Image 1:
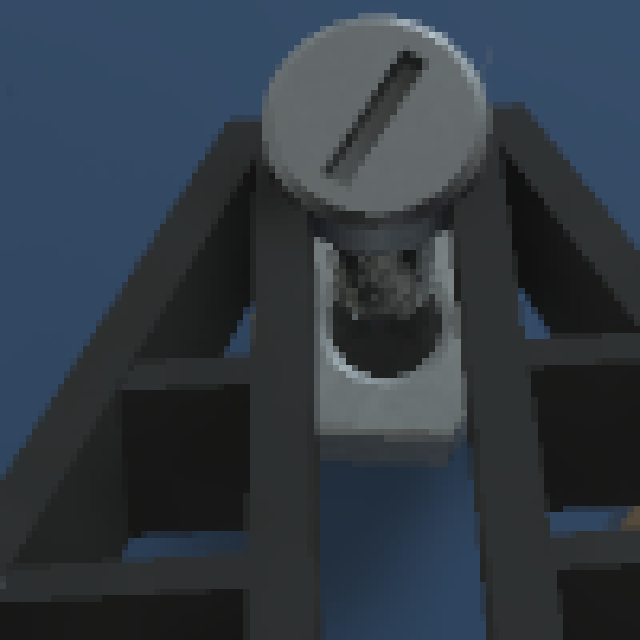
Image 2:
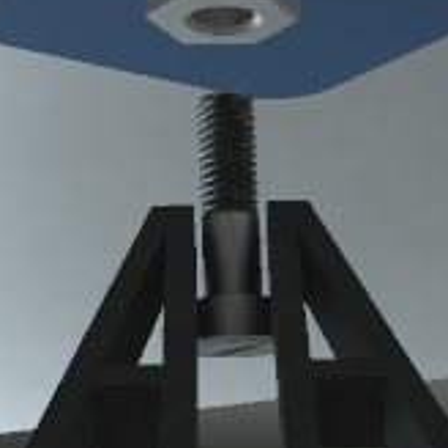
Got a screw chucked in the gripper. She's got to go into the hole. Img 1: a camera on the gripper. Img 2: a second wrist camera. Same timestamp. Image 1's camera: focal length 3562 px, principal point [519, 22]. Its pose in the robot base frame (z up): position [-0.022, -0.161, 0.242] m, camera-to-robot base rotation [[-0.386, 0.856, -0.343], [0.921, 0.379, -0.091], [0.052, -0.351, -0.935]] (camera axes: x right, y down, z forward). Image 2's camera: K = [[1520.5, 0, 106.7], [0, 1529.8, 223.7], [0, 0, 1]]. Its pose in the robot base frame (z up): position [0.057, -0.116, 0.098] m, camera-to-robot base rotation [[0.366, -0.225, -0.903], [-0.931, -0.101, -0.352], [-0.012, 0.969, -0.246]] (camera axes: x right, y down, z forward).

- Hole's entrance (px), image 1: [385, 319]
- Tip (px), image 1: [384, 275]
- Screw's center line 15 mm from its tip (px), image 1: [379, 187]
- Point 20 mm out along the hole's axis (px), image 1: [391, 217]
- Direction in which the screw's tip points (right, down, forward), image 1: [-0.02, 0.37, 0.93]
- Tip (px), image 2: [225, 99]
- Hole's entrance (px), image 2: [222, 21]
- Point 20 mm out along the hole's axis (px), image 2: [224, 209]
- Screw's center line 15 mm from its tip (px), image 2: [231, 243]
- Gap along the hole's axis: 8.4 mm
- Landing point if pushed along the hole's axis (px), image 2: [224, 22]
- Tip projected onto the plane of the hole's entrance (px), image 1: [381, 315]
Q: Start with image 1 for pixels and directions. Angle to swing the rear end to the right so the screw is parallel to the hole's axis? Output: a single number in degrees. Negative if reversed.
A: 2
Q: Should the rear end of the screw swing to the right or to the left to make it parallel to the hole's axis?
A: Right
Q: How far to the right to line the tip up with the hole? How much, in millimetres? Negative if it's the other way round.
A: 0.2
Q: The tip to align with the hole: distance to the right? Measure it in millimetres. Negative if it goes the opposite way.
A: 0.2
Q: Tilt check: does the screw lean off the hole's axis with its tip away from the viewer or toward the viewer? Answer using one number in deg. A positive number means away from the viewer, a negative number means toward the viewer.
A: -1
